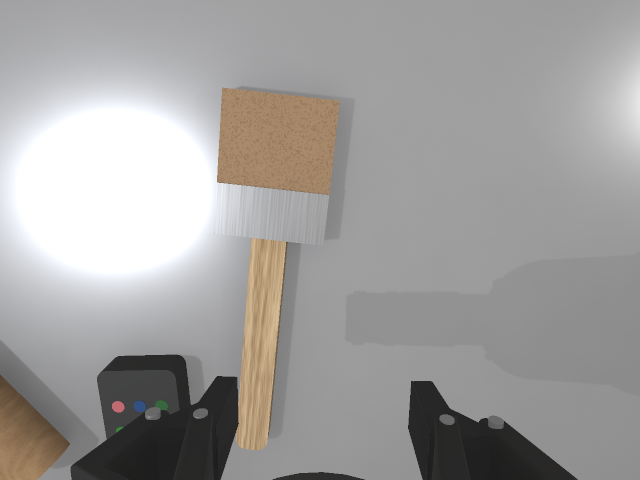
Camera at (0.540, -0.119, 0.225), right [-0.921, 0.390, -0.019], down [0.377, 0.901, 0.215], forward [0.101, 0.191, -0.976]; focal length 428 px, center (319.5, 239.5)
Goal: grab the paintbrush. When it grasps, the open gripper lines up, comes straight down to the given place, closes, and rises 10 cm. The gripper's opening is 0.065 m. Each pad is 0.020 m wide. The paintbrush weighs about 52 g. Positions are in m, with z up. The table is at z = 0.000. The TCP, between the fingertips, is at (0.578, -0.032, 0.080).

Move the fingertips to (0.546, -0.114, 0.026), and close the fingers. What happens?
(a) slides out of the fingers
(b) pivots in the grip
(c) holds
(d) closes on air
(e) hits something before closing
d
